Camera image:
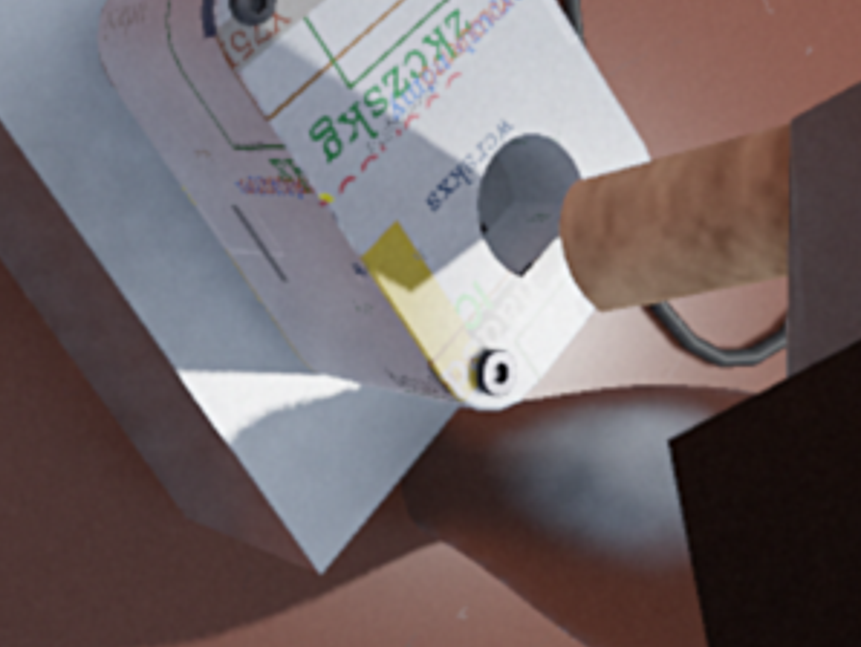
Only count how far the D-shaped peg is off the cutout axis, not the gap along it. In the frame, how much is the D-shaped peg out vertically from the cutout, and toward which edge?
4.2 mm, toward the bottom edge
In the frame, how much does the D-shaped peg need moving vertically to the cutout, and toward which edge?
4.2 mm, toward the top edge
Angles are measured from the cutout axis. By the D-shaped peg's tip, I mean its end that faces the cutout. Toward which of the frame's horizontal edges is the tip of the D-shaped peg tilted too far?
Toward the bottom edge
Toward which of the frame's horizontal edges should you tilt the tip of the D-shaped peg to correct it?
Toward the top edge
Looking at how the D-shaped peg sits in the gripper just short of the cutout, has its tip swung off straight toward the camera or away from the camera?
Its tip has swung 13° toward the camera.
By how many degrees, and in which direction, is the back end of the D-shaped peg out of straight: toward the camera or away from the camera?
13°, away from the camera
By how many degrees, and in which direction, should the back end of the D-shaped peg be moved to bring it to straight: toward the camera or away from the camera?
13°, toward the camera
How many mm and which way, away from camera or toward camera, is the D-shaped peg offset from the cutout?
1.2 mm toward the camera.
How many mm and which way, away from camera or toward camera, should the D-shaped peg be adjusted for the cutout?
1.2 mm away from the camera.
